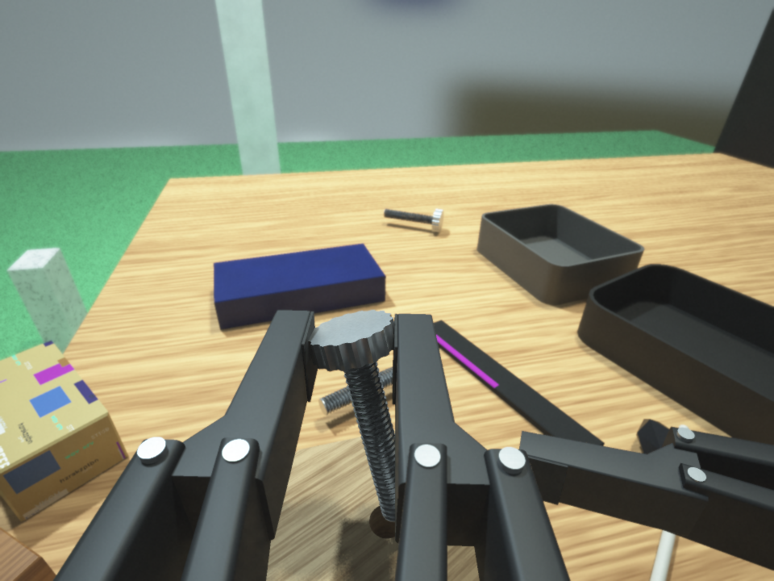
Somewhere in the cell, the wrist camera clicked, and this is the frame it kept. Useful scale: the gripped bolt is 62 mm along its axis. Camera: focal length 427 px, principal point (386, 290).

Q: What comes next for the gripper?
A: Tilt the gripped bolt's top 15 degrees right and 15 degrees toward the camera, pivoting on its tip. Shift the gripped bolt 3.3 mm left and 2.1 mm away from the camera. Then guide it straight in.
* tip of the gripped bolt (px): (397, 510)
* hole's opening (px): (386, 520)
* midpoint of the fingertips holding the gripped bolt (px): (354, 341)
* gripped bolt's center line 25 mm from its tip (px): (379, 441)
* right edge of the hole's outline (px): (403, 522)
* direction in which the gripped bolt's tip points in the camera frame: [0.22, 0.94, 0.27]
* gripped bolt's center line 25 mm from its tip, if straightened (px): (400, 458)
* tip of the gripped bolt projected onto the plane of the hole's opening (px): (396, 527)
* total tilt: 21 degrees
